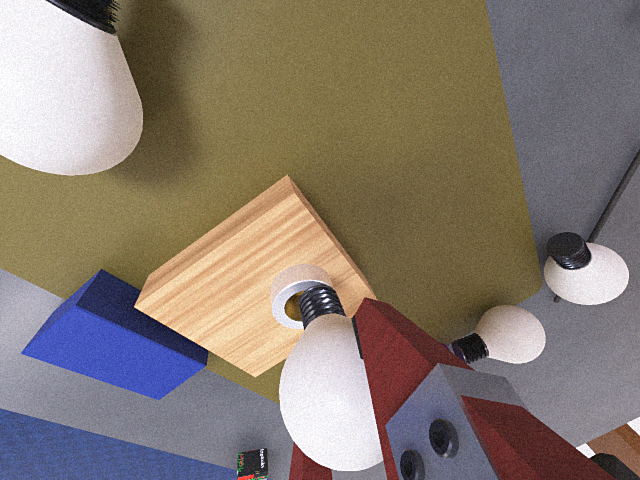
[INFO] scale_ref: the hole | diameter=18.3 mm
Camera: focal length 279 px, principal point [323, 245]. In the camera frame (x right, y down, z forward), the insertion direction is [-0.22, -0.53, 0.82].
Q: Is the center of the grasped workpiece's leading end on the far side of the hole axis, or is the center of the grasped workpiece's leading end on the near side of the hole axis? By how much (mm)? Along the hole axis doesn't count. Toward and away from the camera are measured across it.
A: near side, 3.5 mm

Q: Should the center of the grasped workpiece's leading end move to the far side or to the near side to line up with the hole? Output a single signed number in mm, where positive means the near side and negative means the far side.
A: -3.5

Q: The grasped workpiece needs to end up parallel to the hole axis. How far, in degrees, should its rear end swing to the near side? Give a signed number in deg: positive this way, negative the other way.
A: -1.0

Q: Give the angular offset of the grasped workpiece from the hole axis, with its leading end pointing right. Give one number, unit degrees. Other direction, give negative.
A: 0.1

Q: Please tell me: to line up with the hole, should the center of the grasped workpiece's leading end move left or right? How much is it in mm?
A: left, 5.9 mm

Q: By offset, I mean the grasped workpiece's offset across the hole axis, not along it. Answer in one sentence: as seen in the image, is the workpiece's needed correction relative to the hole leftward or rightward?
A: Its needed correction is leftward.
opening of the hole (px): [305, 306]
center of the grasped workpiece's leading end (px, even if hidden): [318, 299]
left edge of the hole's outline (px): [284, 312]
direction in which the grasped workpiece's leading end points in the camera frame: [-0.22, -0.52, 0.83]
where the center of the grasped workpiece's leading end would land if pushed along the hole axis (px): [317, 296]
